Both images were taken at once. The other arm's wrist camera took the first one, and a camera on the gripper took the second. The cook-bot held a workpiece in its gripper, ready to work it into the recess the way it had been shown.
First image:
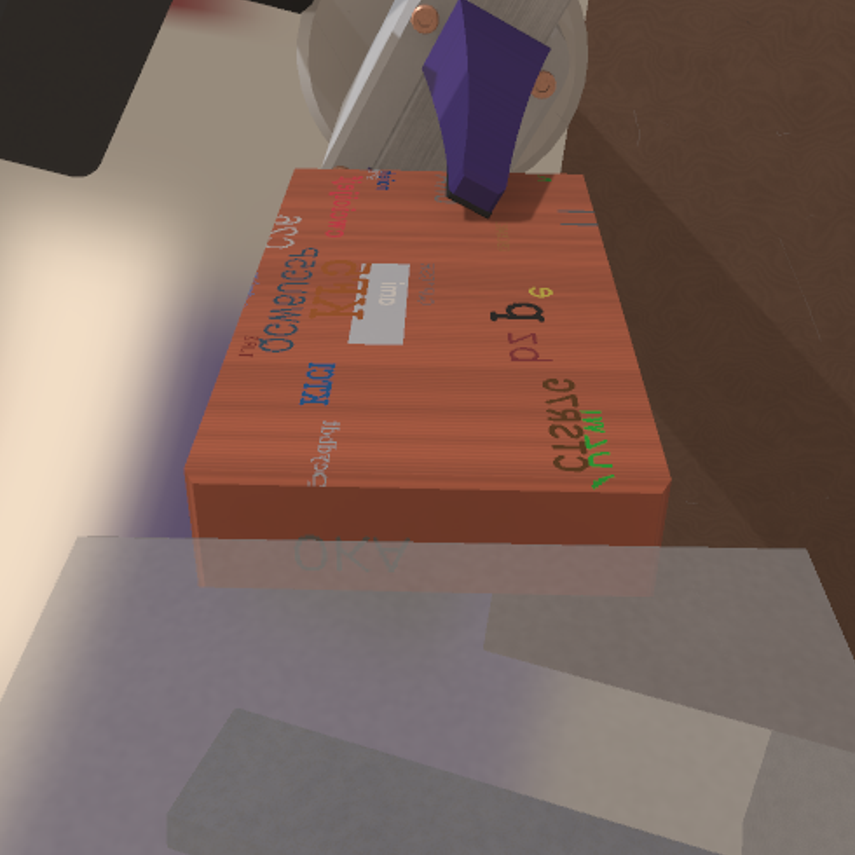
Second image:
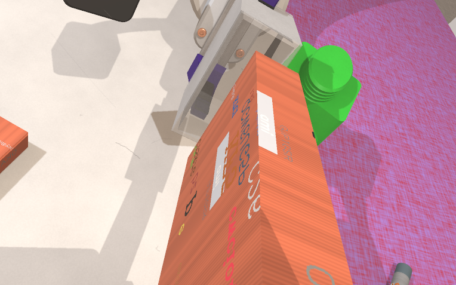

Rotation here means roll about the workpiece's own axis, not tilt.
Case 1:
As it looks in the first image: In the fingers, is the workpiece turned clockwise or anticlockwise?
Anticlockwise

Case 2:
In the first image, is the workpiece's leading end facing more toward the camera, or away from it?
Toward

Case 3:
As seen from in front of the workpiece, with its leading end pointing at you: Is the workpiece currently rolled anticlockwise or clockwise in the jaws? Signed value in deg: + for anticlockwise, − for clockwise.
28

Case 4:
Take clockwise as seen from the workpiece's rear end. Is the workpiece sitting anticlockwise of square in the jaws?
No

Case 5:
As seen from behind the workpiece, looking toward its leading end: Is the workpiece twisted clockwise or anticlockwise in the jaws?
Clockwise
